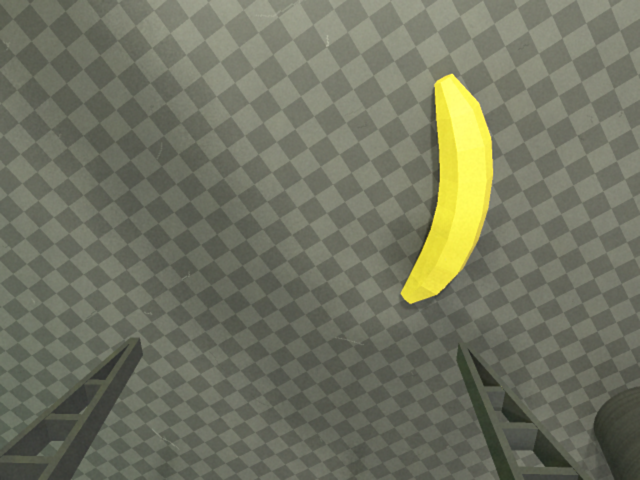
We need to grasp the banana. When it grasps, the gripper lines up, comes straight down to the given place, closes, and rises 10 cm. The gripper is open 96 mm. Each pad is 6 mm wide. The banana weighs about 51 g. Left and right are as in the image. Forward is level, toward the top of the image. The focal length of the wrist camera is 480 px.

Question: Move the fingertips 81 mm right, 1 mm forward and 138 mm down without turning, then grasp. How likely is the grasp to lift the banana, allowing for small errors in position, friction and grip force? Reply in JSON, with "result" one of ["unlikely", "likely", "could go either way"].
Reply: {"result": "likely"}

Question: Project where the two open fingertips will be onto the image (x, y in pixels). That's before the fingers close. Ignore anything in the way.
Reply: (373, 200) and (546, 202)

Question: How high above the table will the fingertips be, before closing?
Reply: 10 mm
